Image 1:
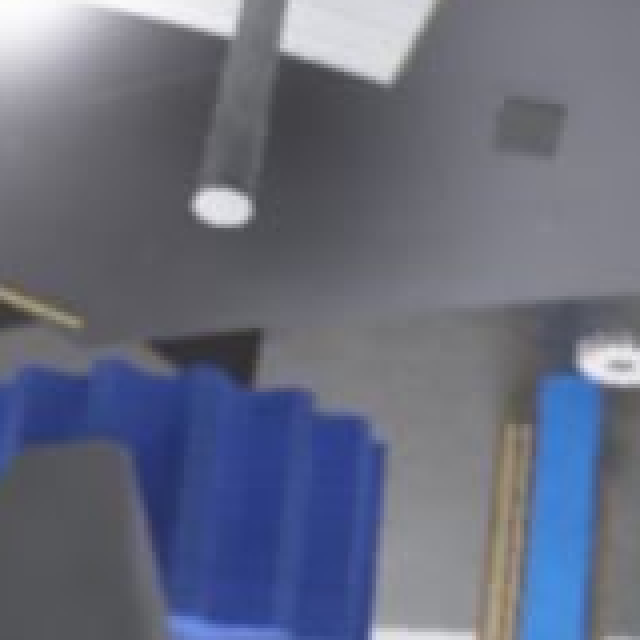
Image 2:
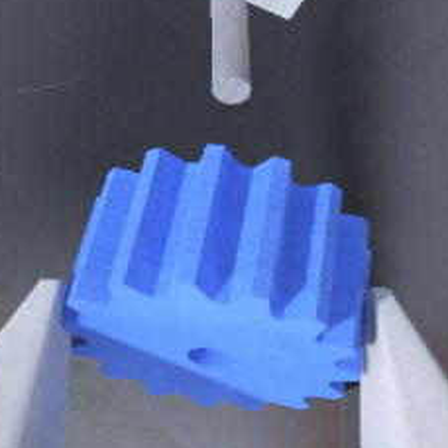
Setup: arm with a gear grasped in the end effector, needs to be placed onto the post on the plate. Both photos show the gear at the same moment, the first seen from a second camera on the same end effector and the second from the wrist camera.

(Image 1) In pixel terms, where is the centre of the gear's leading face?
(180, 432)

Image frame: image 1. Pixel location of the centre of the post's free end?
(222, 207)

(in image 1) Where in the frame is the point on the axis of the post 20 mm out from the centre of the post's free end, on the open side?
(196, 345)

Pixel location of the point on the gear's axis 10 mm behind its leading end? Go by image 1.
(169, 524)

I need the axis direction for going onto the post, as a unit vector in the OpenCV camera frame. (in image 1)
[0.12, -0.92, 0.37]

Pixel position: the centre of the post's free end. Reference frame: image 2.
(231, 90)

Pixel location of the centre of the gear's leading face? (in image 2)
(235, 235)

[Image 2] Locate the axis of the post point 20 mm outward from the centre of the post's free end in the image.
(233, 180)

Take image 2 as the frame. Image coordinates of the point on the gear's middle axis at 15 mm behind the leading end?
(218, 319)

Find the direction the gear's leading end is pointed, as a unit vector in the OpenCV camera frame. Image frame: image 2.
[0.10, -0.86, 0.50]

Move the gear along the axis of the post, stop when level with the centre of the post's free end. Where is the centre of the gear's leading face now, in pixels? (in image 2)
(231, 90)

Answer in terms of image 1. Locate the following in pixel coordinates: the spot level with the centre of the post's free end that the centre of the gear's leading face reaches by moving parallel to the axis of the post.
(222, 207)

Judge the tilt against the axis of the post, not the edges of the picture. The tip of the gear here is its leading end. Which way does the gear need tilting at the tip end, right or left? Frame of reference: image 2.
Left

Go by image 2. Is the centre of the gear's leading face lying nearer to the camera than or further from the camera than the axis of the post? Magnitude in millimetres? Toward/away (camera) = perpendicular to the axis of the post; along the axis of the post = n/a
0.0 mm
